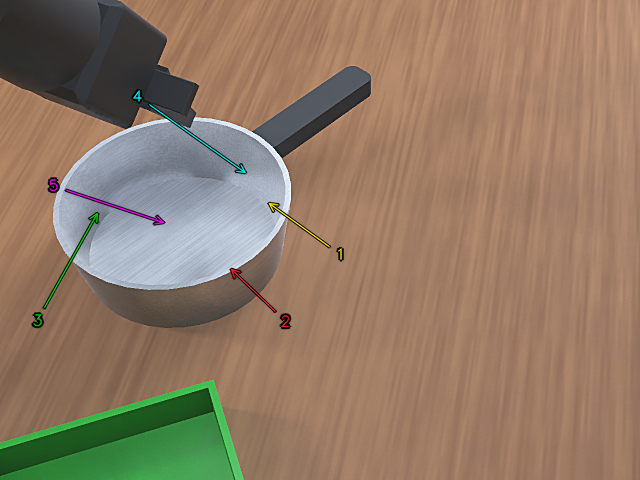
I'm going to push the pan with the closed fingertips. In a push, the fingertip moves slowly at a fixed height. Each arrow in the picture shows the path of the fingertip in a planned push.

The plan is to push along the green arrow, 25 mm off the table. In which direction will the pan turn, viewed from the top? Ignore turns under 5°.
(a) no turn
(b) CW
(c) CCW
b
